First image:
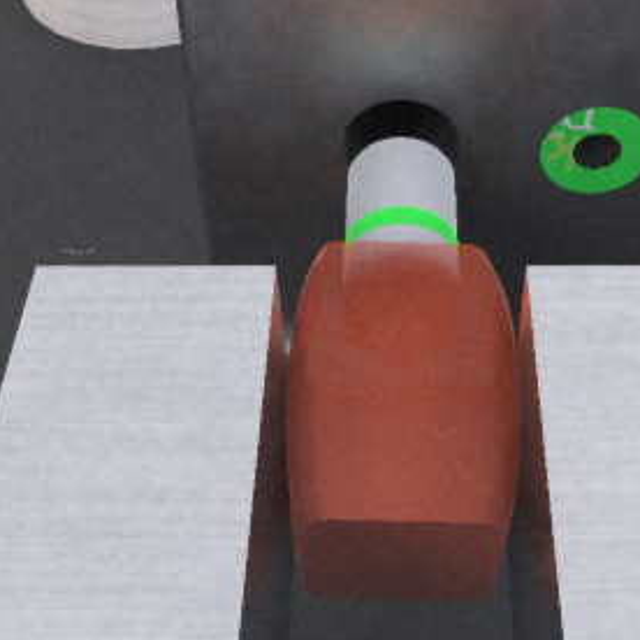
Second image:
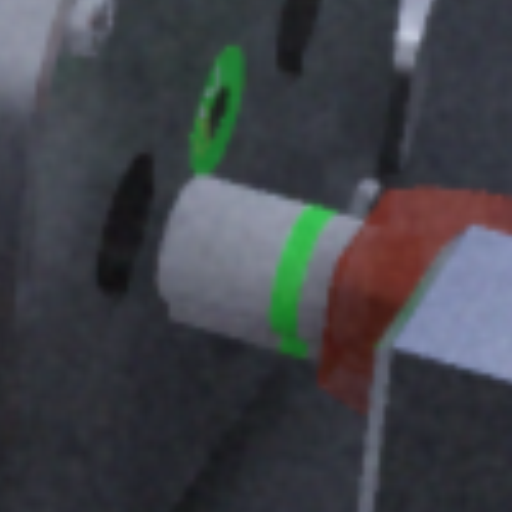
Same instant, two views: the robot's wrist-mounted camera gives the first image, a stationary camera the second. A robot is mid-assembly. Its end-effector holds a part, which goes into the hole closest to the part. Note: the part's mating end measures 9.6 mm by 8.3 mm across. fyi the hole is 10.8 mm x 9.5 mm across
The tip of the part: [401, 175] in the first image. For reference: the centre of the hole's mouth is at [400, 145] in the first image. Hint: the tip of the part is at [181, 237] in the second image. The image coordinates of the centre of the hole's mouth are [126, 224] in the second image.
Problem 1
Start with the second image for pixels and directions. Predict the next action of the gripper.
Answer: It's lined up and straight, so push it straight in.

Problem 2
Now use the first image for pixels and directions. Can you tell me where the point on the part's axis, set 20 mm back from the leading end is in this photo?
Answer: [401, 382]

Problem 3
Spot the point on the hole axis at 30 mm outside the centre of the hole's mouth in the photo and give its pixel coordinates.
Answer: [402, 464]

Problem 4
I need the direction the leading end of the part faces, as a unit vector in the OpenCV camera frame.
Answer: [0.00, -0.74, 0.68]

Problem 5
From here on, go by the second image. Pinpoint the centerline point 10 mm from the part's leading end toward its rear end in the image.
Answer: [329, 279]

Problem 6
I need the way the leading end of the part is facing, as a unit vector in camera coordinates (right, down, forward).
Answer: [-0.95, -0.26, 0.19]

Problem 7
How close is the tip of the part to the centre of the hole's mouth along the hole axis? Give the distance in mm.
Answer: 4 mm

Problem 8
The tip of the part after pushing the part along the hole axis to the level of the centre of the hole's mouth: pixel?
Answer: [126, 221]

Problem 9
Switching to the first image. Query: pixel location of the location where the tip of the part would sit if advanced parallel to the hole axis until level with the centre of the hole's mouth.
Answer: [401, 144]
